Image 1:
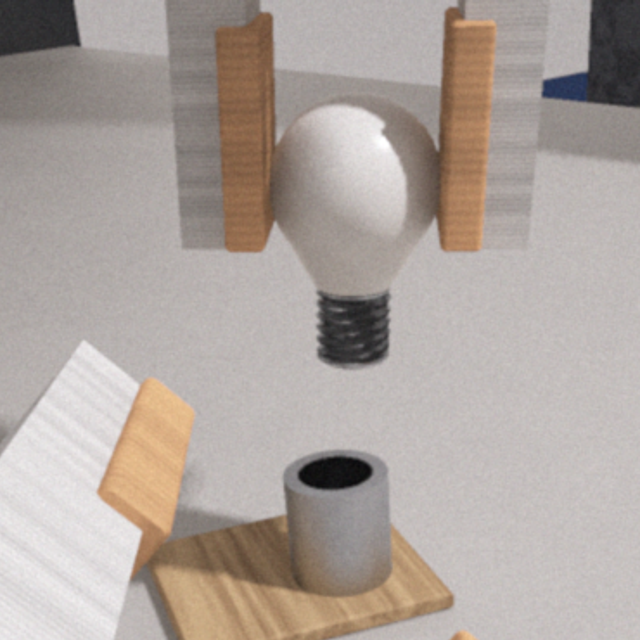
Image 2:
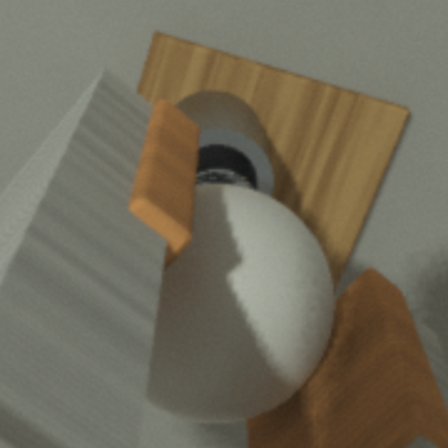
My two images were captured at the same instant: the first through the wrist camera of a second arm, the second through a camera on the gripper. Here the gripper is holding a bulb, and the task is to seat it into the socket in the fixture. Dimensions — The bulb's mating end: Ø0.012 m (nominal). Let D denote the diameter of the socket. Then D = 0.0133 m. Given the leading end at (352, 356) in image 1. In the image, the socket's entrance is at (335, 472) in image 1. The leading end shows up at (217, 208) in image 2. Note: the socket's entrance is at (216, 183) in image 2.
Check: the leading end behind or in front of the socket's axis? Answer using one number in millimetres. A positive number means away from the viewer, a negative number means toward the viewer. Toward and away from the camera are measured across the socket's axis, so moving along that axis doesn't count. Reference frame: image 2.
-6
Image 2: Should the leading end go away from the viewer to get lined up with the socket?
Yes
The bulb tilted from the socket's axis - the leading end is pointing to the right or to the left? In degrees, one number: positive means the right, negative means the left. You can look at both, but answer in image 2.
2
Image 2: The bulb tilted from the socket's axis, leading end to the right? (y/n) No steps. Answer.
Yes
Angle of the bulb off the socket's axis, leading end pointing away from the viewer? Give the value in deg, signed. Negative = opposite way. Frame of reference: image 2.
3
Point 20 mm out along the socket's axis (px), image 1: (327, 365)
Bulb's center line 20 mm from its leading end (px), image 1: (354, 232)
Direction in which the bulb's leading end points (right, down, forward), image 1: [0.03, 0.87, 0.49]
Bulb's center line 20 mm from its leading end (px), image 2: (216, 273)
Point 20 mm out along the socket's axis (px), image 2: (221, 238)
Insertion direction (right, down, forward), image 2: [-0.05, -0.41, 0.91]
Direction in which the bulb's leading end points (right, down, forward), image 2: [0.00, -0.37, 0.93]
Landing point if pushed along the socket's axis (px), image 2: (211, 148)
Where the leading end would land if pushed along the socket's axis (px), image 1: (360, 482)
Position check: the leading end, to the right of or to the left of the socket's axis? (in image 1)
Right
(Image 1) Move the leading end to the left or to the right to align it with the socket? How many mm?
4 mm left
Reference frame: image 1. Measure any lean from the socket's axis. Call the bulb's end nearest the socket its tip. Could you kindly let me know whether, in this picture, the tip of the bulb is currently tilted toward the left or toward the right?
The tip is tilted toward the left.
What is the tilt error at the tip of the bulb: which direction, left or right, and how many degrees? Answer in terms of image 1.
Left, 4°
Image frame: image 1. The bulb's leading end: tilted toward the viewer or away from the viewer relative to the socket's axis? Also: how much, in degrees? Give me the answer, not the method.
0°
